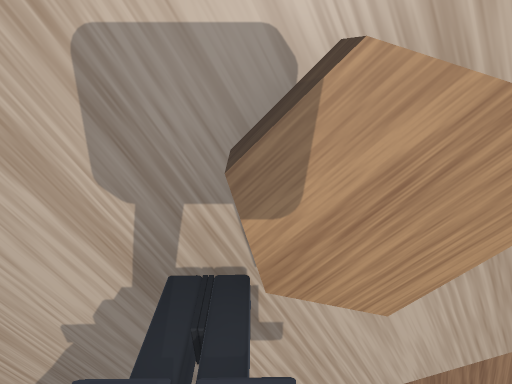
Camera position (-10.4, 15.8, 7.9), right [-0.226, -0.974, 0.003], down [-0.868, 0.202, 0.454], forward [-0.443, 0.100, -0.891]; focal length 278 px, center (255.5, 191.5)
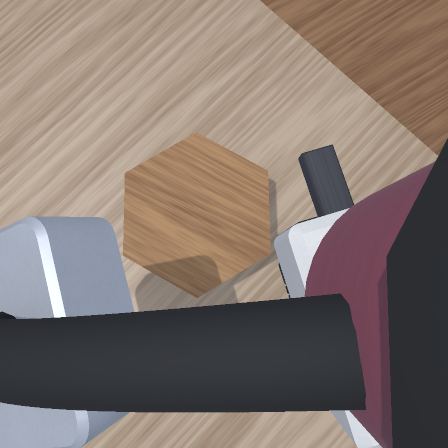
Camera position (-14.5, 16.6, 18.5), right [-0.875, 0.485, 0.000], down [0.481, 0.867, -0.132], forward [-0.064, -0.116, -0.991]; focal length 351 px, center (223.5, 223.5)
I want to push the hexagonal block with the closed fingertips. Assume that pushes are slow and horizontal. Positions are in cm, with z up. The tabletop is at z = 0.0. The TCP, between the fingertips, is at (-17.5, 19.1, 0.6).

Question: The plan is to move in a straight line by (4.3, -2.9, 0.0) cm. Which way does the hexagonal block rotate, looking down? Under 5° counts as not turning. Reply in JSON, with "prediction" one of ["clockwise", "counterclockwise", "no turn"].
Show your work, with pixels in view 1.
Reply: The push goes from (210, 291) to (263, 164).
In view 1, it goes mostly up.
The center of mass is at (367, 195). Projected to the push's height, it's at (363, 190).
The push's line passes left of the center of mass.
Pushing up, left of the center of mass, turns it clockwise.
Answer: {"prediction": "clockwise"}

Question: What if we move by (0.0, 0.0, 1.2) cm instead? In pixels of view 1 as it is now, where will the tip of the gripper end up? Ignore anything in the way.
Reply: (205, 320)
